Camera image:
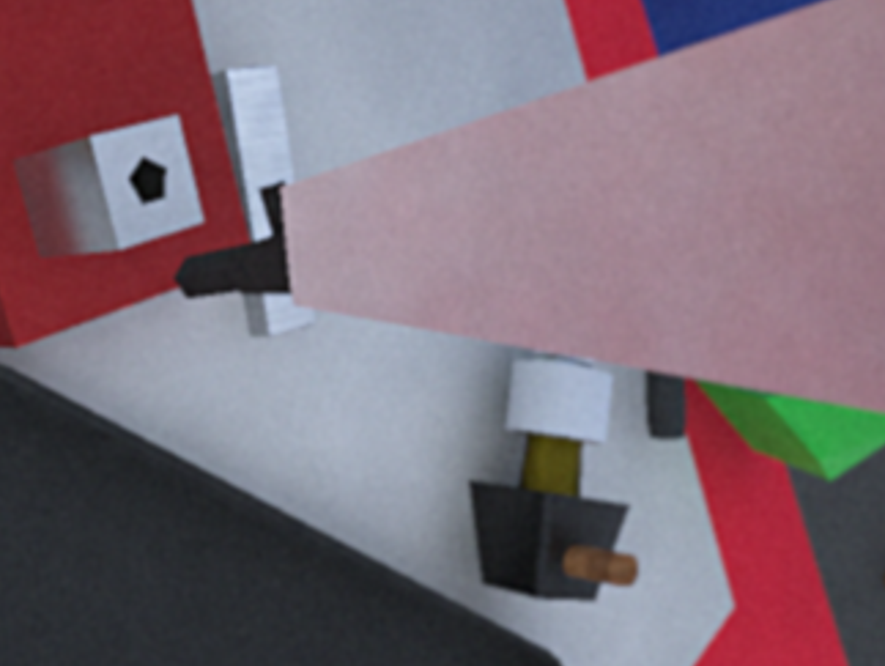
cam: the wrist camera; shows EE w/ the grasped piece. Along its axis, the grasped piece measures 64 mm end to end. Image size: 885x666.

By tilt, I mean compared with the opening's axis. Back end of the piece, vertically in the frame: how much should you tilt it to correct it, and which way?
4°, down
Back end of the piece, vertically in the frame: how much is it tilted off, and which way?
4°, up
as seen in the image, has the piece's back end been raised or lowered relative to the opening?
it's been raised.
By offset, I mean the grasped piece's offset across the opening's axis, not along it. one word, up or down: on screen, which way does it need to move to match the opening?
up
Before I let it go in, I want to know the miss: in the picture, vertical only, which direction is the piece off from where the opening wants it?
Down
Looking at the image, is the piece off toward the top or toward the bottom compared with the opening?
It's off toward the bottom of the image.
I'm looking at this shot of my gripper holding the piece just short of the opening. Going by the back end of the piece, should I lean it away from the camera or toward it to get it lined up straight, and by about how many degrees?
Away from the camera, 3°
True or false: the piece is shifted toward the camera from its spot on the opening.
True
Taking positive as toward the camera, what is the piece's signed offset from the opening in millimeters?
+4.6 mm
